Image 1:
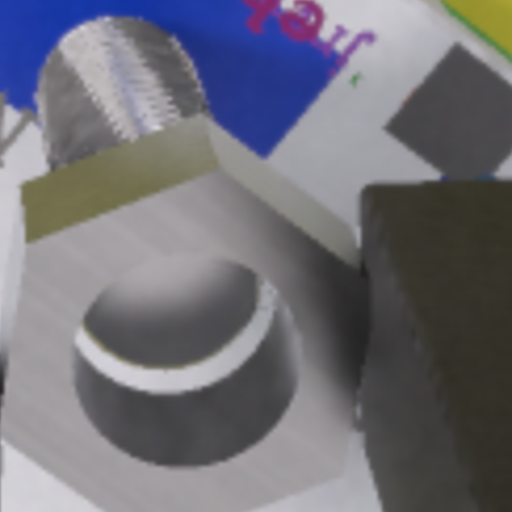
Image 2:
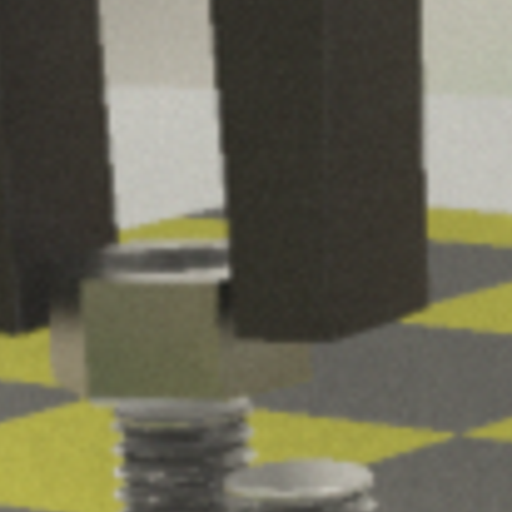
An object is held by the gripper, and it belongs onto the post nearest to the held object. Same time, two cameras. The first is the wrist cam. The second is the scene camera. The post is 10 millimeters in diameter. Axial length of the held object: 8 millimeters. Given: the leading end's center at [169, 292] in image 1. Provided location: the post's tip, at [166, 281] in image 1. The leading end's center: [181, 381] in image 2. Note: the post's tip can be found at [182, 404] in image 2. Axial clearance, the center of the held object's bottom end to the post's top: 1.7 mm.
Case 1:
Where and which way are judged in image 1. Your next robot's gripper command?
It's lined up and straight, so slide it straight on.
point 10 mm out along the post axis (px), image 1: [187, 361]
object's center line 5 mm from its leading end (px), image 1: [179, 332]
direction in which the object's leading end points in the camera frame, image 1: [-0.07, -0.24, 0.97]
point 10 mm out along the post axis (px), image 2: [175, 262]
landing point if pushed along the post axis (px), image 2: [182, 404]
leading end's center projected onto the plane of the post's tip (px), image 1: [166, 280]
